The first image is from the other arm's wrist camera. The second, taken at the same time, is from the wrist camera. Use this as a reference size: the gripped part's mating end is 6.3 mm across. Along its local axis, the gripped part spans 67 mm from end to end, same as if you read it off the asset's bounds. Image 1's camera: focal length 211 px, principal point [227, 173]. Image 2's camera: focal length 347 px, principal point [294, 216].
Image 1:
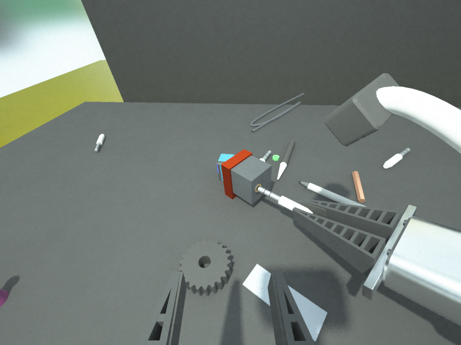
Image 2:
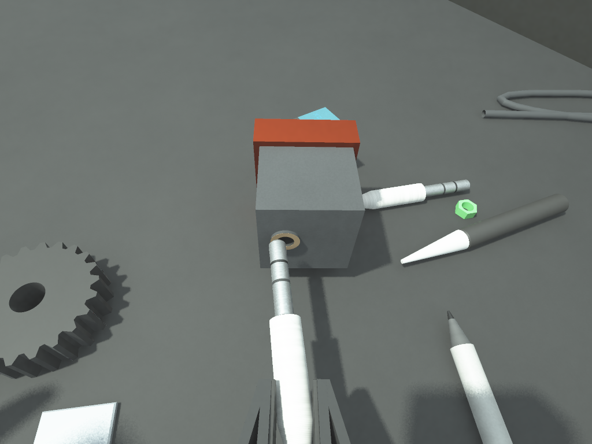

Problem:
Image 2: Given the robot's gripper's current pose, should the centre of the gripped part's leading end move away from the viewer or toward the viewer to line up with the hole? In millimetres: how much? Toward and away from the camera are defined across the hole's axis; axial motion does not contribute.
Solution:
away, 4 mm

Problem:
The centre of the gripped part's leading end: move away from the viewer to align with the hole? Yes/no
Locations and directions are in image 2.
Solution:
yes

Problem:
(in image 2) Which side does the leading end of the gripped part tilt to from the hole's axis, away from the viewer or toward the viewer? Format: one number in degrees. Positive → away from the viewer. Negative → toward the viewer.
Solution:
-3

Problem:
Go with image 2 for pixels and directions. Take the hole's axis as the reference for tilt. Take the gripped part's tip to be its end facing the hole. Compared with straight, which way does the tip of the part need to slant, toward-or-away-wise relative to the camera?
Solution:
Away from the camera

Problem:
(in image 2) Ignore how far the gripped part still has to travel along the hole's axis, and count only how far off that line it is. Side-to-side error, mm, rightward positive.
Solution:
-3 mm

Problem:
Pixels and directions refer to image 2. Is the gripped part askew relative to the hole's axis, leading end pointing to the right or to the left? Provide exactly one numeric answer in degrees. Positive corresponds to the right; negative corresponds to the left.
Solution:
-6

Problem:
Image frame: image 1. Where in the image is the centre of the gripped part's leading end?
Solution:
[258, 188]

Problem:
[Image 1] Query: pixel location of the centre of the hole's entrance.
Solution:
[258, 188]

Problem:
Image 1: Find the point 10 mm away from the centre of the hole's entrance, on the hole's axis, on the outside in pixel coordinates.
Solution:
[264, 191]

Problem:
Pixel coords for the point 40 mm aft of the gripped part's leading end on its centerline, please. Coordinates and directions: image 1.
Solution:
[288, 203]

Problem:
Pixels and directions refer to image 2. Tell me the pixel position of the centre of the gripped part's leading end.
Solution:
[276, 242]

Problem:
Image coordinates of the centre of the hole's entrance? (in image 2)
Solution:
[285, 241]

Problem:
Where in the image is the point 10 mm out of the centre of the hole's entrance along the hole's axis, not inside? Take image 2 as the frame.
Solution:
[285, 263]

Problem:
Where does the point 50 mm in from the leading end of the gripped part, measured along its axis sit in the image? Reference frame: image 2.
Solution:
[291, 385]

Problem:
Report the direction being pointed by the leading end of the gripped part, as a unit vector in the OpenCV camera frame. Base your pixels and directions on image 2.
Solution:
[-0.12, -0.81, 0.57]

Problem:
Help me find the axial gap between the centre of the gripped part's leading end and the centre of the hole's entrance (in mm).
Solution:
3 mm

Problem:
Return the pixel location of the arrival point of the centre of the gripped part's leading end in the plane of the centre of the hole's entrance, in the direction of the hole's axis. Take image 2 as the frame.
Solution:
[277, 236]

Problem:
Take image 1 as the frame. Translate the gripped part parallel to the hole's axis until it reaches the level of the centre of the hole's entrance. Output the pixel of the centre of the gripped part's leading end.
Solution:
[256, 187]

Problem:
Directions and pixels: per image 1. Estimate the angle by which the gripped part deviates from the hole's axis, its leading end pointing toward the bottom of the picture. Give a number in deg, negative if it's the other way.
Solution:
3

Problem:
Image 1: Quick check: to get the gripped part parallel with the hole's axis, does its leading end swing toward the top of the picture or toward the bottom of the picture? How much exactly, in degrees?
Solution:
up, 3 deg

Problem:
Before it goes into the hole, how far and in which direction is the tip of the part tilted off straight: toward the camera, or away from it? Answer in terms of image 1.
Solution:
6° toward the camera

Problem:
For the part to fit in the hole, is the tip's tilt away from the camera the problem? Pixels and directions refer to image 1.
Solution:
No
